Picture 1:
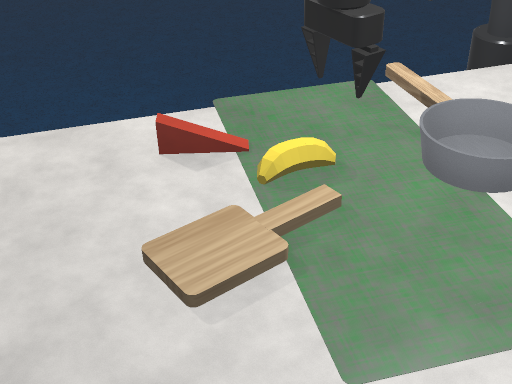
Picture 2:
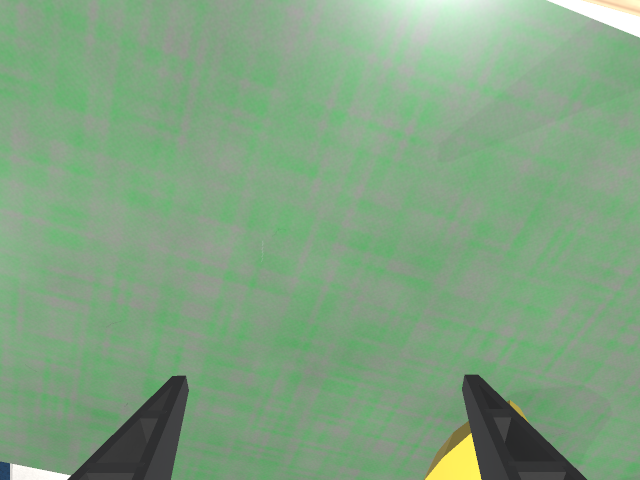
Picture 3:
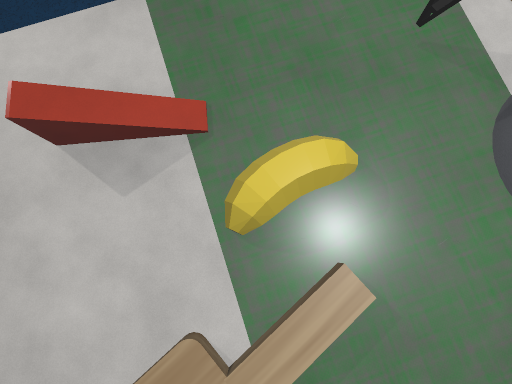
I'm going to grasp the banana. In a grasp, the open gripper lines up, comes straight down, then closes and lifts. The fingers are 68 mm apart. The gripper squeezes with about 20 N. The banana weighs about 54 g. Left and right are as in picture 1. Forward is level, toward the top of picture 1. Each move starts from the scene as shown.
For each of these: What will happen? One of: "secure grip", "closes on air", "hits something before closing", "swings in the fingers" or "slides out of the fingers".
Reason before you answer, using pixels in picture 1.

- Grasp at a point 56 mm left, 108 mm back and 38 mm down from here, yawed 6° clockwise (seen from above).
Open fingertips: (281, 147) and (313, 175)
Their height above the table: 11 mm
Way in: clear.
The fingers overlap it by 19 mm from their tips.
Width at the pads: 35 mm
Once gripped, the pads press on it head-on.
Weight: about 54 g
Center of mass: (294, 157), 2 mm horizontally from the middle of where it's gripped
The pads can hold that.
Answer: secure grip

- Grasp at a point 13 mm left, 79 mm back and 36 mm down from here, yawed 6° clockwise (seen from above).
Open fingertips: (317, 133) and (350, 158)
Their height above the table: 14 mm
Way in: clear.
Between the pads: nothing. They close 5 mm to the side of it.
Answer: closes on air
